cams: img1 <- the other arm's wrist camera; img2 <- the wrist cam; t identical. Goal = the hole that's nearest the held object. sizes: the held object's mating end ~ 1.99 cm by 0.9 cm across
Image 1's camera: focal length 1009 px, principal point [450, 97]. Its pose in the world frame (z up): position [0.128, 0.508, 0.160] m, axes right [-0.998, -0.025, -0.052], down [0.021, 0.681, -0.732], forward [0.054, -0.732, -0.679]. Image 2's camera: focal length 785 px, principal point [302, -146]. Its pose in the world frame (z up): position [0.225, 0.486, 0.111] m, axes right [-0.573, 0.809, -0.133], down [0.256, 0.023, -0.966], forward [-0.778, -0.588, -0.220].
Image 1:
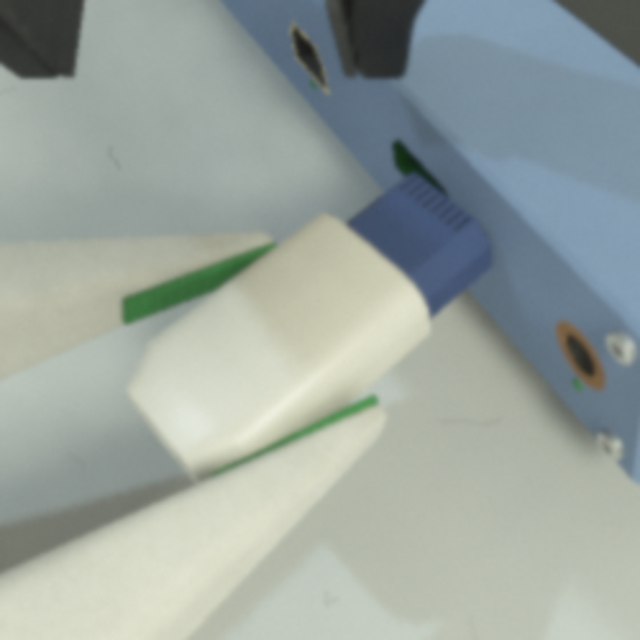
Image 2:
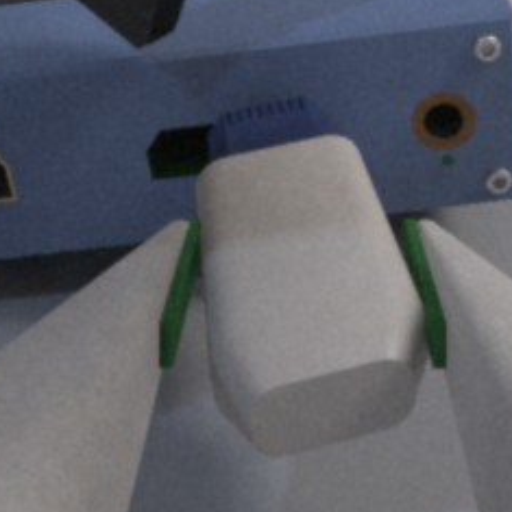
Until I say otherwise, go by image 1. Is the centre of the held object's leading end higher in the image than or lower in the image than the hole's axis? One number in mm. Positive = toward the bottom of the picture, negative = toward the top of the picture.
6
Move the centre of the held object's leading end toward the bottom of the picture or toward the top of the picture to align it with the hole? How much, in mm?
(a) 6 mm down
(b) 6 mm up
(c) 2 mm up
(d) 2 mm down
b
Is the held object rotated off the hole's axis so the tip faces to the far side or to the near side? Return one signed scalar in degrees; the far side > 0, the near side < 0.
4.6
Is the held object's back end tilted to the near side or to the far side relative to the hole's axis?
near side
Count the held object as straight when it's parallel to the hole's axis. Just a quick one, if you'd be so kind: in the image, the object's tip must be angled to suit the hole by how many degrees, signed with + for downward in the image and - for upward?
+9.2°
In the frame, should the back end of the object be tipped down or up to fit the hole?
up
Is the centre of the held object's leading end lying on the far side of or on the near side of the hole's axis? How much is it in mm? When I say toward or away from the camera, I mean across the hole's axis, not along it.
near side, 11 mm
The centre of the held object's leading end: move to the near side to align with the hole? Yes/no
no
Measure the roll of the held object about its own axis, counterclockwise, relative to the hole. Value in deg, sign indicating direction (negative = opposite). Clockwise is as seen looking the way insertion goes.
-0.6
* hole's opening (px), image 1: [423, 182]
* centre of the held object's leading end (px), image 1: [447, 213]
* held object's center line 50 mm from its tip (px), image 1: [182, 426]
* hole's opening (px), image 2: [205, 149]
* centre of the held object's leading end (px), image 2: [266, 126]
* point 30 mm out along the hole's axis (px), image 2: [178, 278]
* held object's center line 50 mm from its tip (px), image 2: [328, 384]
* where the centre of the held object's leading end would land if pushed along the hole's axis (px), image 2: [267, 117]
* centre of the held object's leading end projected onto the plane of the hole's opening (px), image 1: [460, 206]
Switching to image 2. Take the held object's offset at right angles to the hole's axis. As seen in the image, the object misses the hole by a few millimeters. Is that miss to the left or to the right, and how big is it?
To the right, 10 mm
